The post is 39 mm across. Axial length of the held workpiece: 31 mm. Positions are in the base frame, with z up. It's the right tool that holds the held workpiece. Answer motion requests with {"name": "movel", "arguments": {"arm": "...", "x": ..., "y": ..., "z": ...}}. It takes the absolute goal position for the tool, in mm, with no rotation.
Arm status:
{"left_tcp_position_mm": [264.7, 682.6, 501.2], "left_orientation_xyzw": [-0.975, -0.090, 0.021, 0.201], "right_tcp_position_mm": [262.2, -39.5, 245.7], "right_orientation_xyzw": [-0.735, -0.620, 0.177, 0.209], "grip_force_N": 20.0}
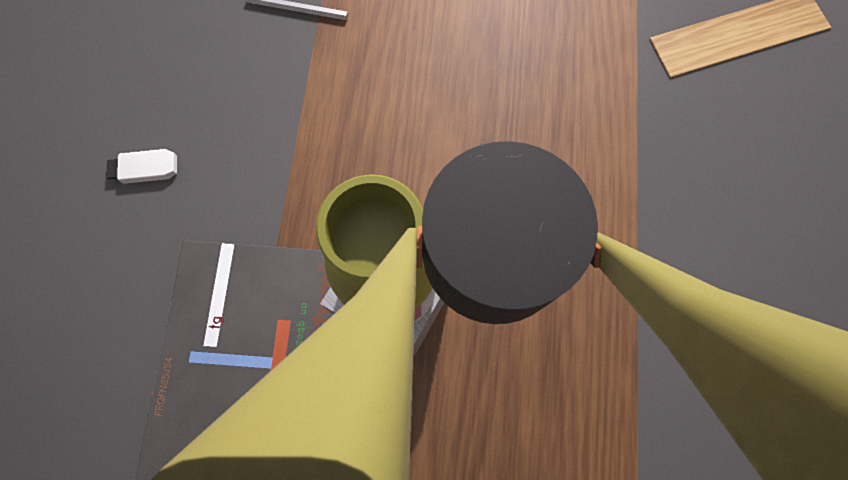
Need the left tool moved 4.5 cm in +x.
{"name": "movel", "arguments": {"arm": "left", "x": 309.7, "y": 682.6, "z": 501.2}}
